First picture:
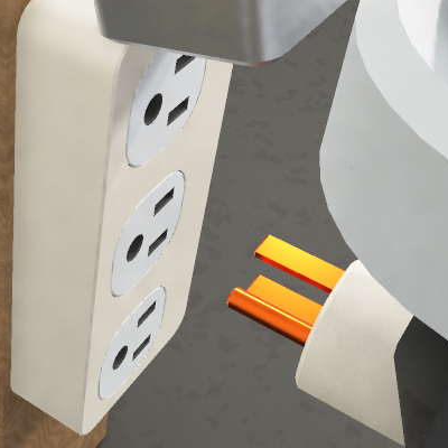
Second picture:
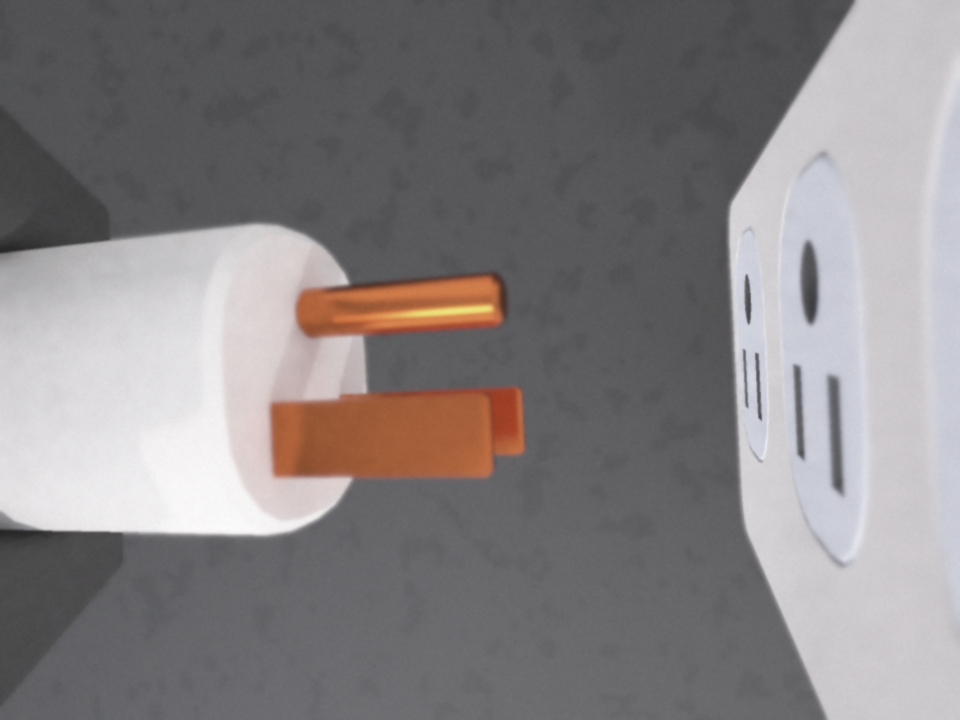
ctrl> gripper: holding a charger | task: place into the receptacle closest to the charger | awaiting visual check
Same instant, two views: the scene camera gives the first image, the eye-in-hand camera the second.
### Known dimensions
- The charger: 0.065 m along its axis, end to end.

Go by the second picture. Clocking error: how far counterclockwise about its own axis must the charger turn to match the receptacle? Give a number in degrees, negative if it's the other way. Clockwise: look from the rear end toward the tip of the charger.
-3
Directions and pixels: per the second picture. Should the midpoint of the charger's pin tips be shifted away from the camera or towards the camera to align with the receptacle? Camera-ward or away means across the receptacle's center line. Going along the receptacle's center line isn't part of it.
away
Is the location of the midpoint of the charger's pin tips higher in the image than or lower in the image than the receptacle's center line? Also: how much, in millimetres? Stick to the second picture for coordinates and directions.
higher, 0.4 mm
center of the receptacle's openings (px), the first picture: (148, 234)
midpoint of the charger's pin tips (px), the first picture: (244, 279)
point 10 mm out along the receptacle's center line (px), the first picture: (186, 253)
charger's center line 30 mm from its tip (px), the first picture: (377, 346)
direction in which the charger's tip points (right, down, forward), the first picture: [-0.82, -0.41, 0.41]
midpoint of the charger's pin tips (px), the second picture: (506, 366)
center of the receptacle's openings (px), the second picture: (812, 357)
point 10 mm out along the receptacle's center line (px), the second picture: (681, 363)
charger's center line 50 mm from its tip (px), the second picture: (42, 389)
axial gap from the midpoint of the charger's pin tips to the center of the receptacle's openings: 24.5 mm
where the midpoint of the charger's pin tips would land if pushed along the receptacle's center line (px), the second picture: (816, 351)
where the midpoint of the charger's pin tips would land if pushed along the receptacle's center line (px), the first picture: (148, 230)
